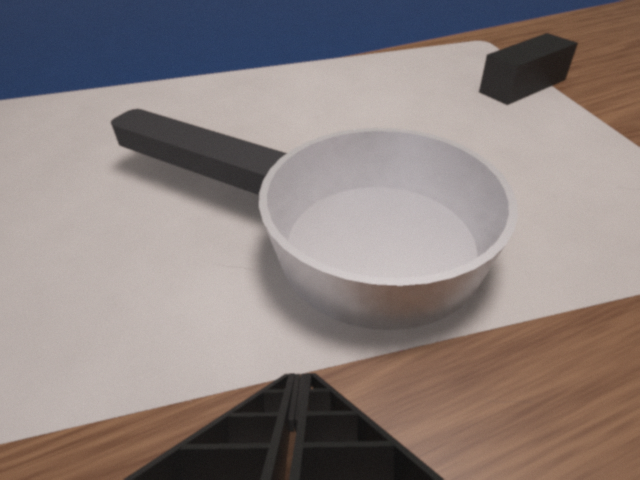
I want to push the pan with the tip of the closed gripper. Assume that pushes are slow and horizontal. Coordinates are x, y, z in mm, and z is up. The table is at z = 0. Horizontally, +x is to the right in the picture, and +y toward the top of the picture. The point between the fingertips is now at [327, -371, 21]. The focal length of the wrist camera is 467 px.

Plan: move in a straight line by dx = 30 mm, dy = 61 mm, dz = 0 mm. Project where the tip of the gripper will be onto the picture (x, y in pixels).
[373, 251]

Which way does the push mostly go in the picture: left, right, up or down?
up

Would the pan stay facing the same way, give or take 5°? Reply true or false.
false
